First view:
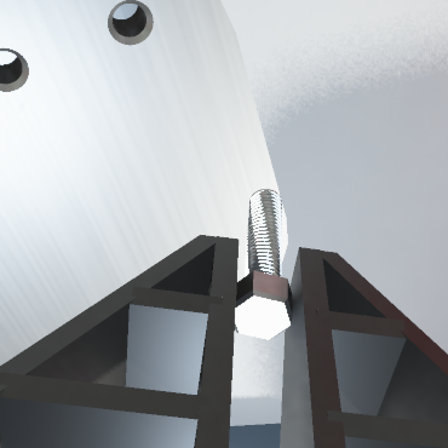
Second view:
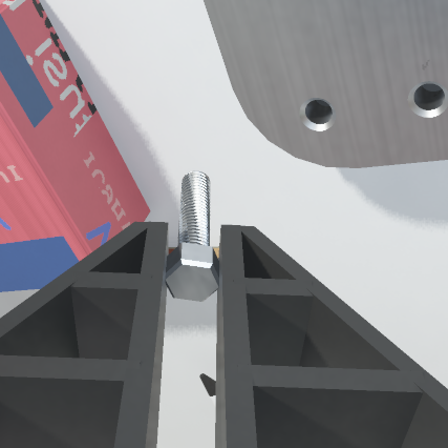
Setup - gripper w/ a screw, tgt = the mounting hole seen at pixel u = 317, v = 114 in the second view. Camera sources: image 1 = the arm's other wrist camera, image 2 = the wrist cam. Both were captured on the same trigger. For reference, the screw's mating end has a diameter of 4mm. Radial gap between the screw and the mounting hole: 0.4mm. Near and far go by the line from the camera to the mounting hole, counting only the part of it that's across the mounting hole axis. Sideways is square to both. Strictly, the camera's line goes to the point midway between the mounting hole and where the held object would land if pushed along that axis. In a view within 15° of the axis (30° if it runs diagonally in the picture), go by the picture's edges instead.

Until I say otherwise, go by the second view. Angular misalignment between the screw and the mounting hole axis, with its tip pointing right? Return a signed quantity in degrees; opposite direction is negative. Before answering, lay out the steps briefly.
Tip at [196, 182]
20 mm back along its center line: [192, 282]
If it were straight, that would be at [137, 280]
The difference has a component of 49.7 px right
At about 8.55 px/mm, that's 49.7 / 8.55 = 5.8 mm
Its rear end leans asin(5.8 / 20) = 17° that way, so its tip points left
So: -17
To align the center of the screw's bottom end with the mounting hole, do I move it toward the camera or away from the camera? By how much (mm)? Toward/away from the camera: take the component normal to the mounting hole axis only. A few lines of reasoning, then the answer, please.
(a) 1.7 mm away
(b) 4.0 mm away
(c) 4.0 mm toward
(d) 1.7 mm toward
The second view: tip at [196, 182], mounting hole at [317, 114]
The first view: tip at [265, 201], mounting hole at [130, 22]
Let g be the gap along the axis, d the offset away from the second view's camera, and s the offset to the right in the second view
s ≈ -11.7 mm
In the second view it looks 14.3 mm out along the axis: 0.55 g + 0.84 d + 0.07 s = 14.3
In the first view it looks 24.2 mm out along the axis: 0.42 g - 0.65 d - 0.64 s = 24.2
Solving: g = 33.6 mm, d = -4.0 mm
So: b
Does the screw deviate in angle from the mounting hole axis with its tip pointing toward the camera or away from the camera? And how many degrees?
Away, 9°
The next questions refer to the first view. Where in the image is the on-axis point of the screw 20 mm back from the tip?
[261, 317]
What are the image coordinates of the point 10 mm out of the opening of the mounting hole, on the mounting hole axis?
[145, 54]
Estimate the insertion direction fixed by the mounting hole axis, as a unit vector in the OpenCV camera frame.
[-0.30, -0.66, 0.69]
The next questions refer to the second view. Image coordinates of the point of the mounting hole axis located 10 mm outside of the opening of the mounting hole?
[303, 146]
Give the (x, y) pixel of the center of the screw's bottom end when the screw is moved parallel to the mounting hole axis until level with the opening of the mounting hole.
[266, 63]
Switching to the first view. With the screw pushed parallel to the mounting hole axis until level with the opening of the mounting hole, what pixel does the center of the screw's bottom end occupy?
[195, 73]
